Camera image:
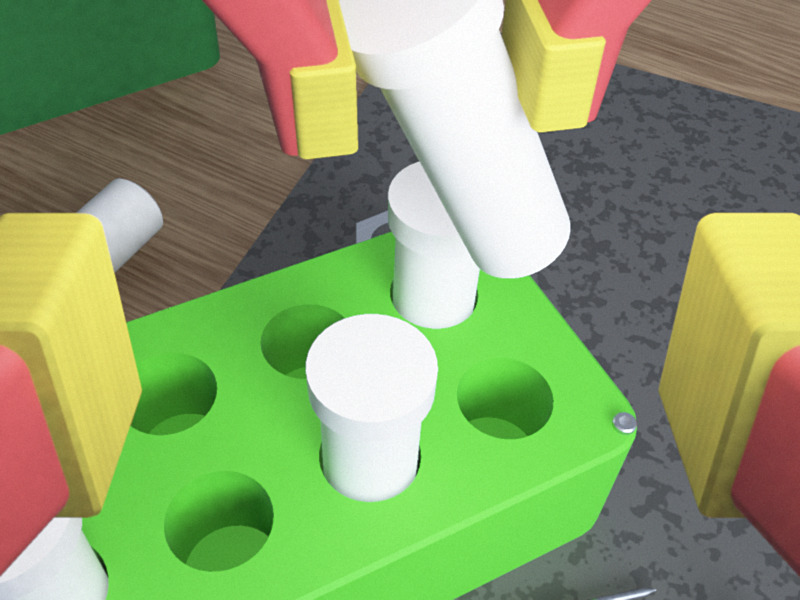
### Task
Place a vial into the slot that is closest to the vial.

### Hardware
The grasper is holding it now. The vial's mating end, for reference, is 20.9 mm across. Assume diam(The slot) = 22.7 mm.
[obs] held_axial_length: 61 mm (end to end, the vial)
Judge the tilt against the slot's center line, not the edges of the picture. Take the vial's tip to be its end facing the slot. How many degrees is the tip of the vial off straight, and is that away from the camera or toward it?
10°, away from the camera
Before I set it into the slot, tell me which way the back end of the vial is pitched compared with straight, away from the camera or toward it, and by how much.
Toward the camera by 10°
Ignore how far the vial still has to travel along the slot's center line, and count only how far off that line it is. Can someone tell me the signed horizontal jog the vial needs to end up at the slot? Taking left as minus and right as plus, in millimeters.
+4.2 mm
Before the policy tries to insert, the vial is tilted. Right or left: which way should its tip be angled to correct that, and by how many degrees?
Left, 22 degrees
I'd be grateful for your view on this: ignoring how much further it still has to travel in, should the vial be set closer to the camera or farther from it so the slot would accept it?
closer
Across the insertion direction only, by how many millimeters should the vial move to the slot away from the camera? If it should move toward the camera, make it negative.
-8.4 mm
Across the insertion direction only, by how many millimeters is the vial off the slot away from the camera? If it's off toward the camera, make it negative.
+8.4 mm
